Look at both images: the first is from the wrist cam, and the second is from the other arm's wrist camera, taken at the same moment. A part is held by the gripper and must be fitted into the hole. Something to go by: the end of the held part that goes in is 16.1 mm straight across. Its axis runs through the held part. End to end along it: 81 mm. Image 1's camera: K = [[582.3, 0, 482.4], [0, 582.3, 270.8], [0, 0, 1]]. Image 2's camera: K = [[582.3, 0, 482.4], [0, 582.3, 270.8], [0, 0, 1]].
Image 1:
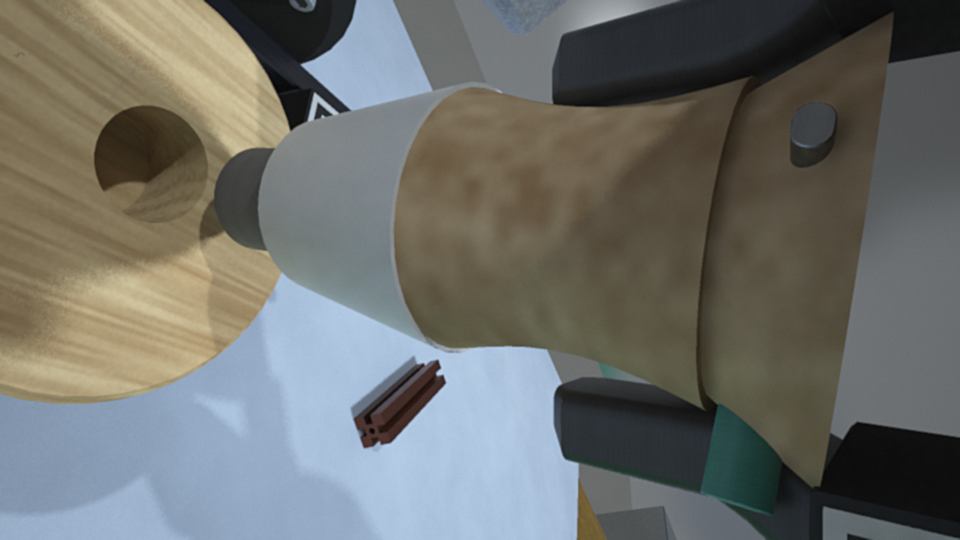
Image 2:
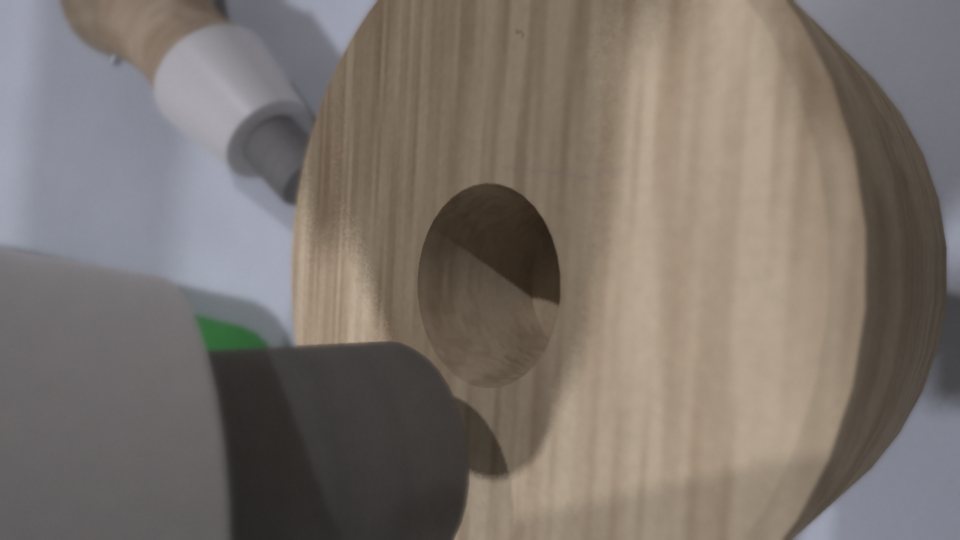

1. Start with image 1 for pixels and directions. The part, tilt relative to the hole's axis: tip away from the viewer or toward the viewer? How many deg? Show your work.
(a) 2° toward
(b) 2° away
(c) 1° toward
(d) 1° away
Tip at (257, 198)
50 mm back along its center line: (537, 227)
If it were straight, that would be at (545, 218)
The difference has a component of 7.0 px toward the viewer
At about 3.51 px/mm, that's 7.0 / 3.51 = 2.0 mm
Its back end leans asin(2.0 / 50) = 2° that way, so its tip points away from the viewer
Answer: b
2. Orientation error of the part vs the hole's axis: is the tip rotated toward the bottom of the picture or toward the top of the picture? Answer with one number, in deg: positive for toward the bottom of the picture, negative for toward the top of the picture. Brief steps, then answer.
Tip at (257, 198)
50 mm back along its center line: (537, 227)
If it were straight, that would be at (545, 218)
The difference has a component of 9.0 px toward the bottom of the picture
At about 8.62 px/mm, that's 9.0 / 8.62 = 1.0 mm
Its back end leans asin(1.0 / 50) = 1° that way, so its tip points toward the top of the picture
Answer: -1
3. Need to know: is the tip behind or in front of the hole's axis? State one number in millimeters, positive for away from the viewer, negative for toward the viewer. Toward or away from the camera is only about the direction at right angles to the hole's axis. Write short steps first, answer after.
Image 1: tip at (257, 198), hole at (155, 165)
Image 2: tip at (401, 450), hole at (480, 285)
Let g be the gap along the axis, d the offset away from image 1's camera, and s the offset downward in image 1
s ≈ 4.3 mm
In image 1 it looks 13.9 mm out along the axis: 0.52 g + 0.85 d - 0.04 s = 13.9
In image 2 it looks 5.9 mm out along the axis: 0.72 g - 0.26 d + 0.64 s = 5.9
Solving: g = 8.5 mm, d = 11.4 mm
Answer: 11.4
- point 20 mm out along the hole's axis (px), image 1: (245, 168)
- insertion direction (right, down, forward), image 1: [-0.87, -0.11, 0.49]
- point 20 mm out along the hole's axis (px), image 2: (242, 287)
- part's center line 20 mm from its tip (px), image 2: (70, 517)
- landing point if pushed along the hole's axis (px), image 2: (484, 429)
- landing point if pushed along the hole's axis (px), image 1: (223, 196)
